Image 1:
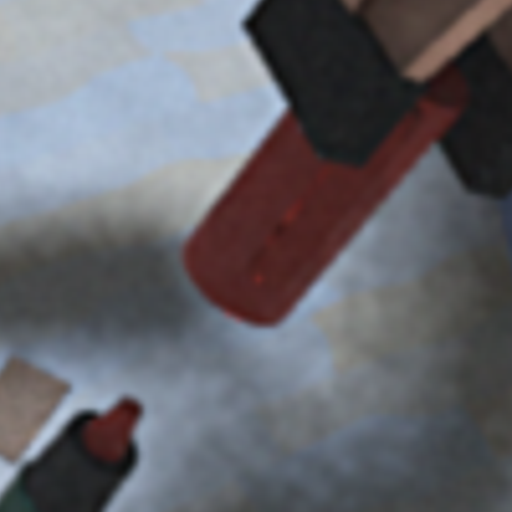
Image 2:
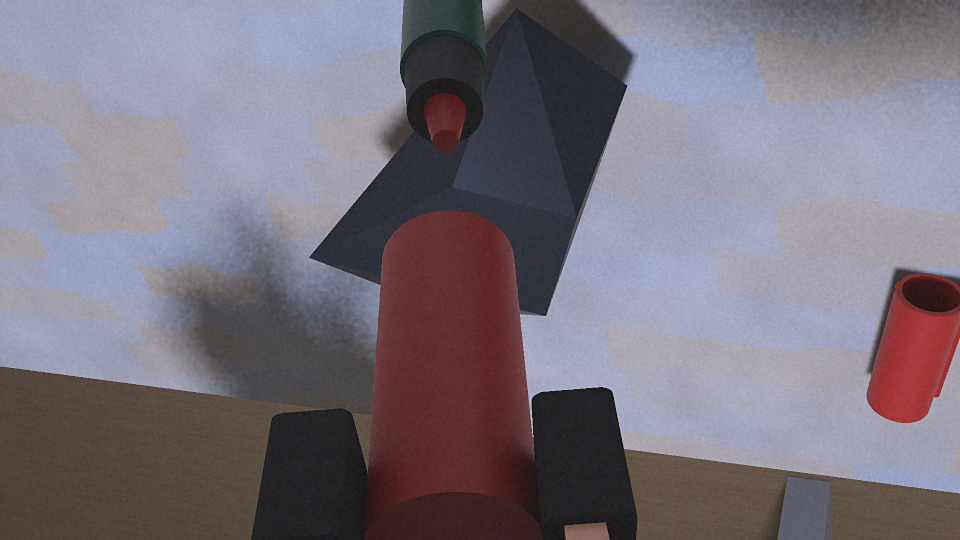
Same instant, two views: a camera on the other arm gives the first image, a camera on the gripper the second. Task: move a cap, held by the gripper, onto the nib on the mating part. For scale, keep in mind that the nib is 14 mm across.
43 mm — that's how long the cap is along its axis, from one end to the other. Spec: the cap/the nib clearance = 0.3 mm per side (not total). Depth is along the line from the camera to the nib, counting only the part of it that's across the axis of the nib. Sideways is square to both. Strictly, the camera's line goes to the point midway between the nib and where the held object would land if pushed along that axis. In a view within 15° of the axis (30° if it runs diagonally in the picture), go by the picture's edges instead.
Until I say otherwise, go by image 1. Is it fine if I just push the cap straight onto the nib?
Yes. It's lined up and straight, so slide it straight on.
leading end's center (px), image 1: (235, 280)
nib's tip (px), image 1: (132, 406)
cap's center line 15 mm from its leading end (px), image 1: (293, 207)
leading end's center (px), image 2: (448, 261)
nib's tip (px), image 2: (445, 141)
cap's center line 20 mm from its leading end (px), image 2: (450, 372)
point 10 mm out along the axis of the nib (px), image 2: (446, 178)
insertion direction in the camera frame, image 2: [-0.04, -0.66, 0.75]
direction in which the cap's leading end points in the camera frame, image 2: [-0.04, -0.65, 0.76]
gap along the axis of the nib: 28.9 mm
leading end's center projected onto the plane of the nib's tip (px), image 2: (445, 142)
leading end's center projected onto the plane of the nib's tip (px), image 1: (132, 407)
